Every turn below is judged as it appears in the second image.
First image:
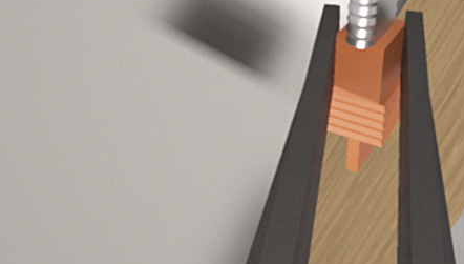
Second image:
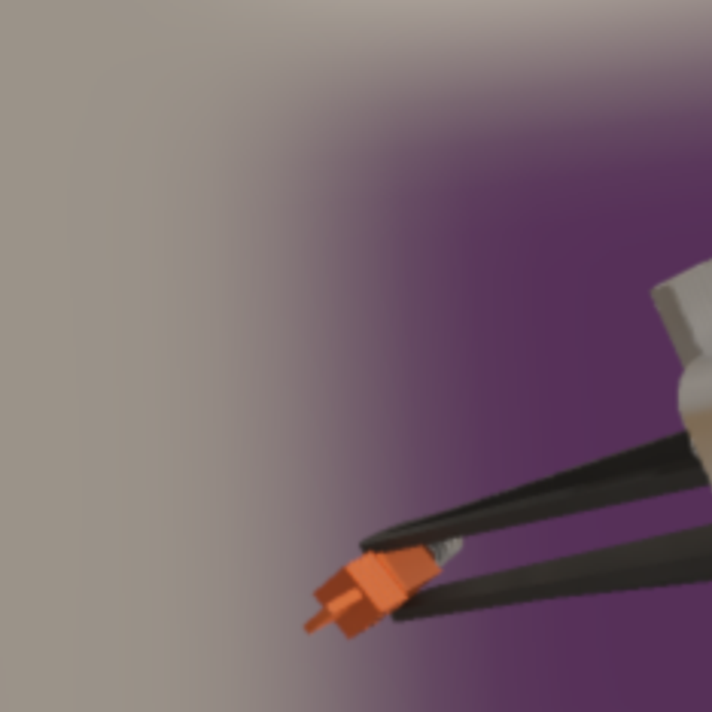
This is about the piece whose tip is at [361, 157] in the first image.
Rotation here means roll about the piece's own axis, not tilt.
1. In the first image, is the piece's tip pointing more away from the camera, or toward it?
Away
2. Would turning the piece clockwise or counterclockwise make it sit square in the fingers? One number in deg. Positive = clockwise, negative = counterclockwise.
20
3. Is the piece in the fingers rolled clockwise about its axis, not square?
No
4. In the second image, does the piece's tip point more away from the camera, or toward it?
Toward
